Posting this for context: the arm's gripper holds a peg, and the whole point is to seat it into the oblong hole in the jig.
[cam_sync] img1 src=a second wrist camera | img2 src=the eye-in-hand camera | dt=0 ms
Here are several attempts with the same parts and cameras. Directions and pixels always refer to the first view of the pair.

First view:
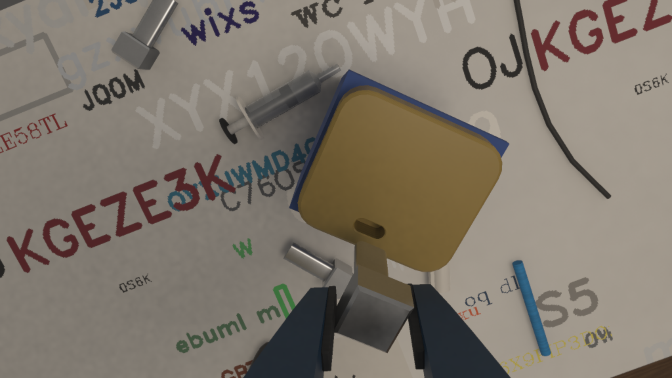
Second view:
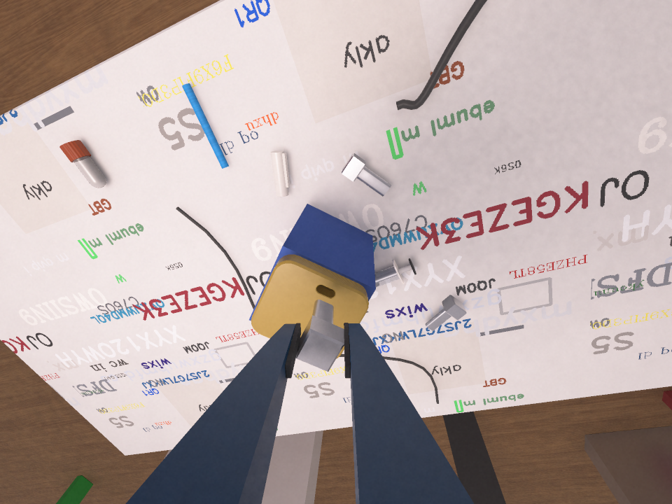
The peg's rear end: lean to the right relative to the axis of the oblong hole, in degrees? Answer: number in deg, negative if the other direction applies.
+0.1
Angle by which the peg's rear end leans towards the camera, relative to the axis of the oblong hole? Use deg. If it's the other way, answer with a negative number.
0.0
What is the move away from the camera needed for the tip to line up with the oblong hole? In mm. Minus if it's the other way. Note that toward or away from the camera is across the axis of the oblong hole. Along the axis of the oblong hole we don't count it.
0.0
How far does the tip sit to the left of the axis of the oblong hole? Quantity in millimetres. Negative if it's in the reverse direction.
0.0
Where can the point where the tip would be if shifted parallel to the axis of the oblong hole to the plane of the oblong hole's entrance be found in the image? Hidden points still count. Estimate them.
(369, 229)

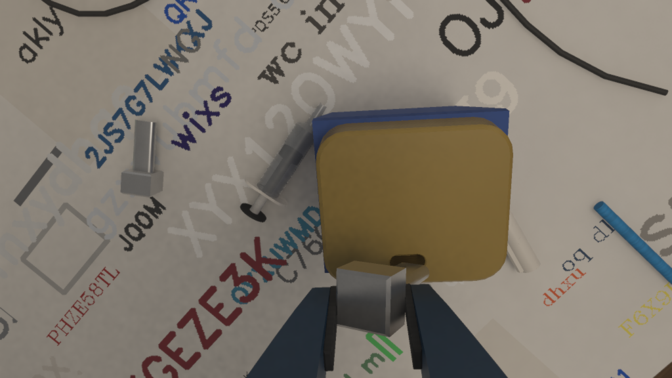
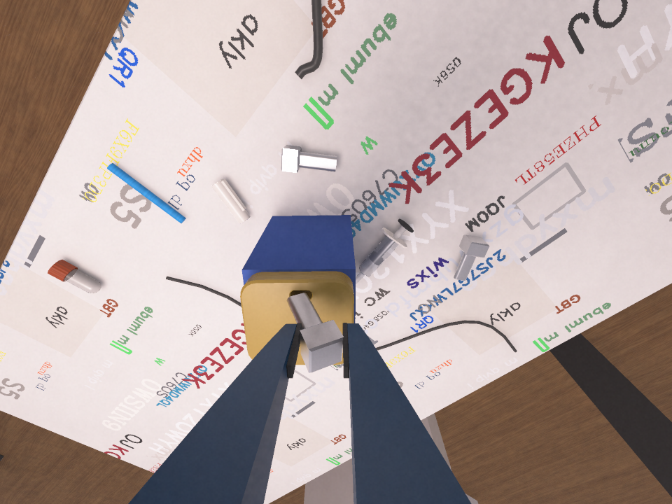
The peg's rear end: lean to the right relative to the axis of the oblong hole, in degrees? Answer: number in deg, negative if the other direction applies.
-22.5
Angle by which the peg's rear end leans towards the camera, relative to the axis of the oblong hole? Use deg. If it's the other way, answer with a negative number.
+21.1
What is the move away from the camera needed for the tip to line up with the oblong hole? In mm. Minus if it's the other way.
-1.0
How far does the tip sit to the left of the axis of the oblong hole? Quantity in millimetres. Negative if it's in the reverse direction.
-1.4
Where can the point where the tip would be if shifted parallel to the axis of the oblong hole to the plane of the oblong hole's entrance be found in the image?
(411, 264)

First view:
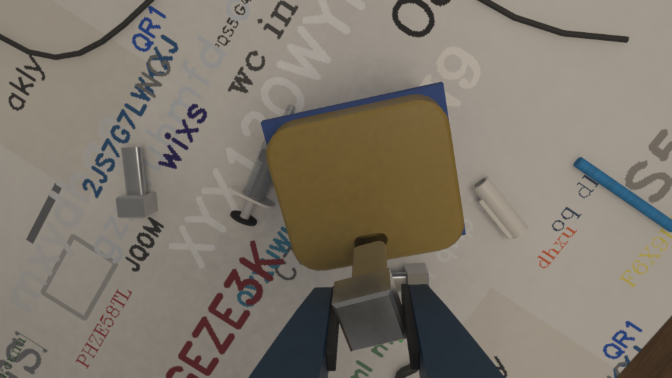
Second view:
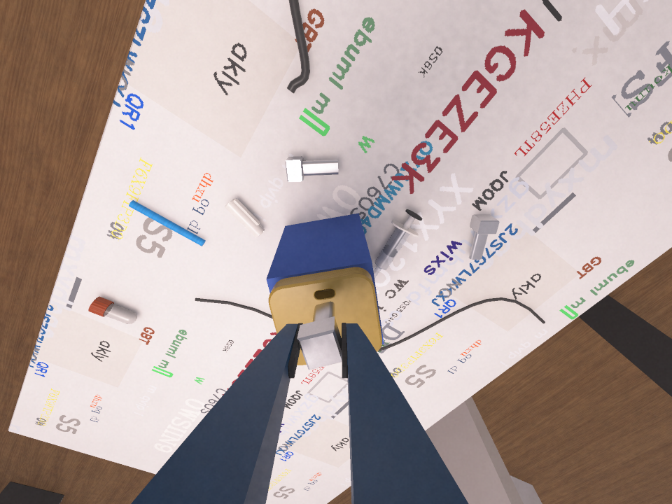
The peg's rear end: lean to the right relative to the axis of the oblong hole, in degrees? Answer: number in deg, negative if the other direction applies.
-0.4
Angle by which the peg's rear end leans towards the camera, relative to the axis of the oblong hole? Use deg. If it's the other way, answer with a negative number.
-1.0
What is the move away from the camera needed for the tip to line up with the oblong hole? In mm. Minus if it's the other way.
+2.7
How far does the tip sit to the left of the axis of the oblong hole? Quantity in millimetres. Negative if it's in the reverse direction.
+0.5
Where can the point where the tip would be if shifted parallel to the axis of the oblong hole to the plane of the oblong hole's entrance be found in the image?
(369, 236)
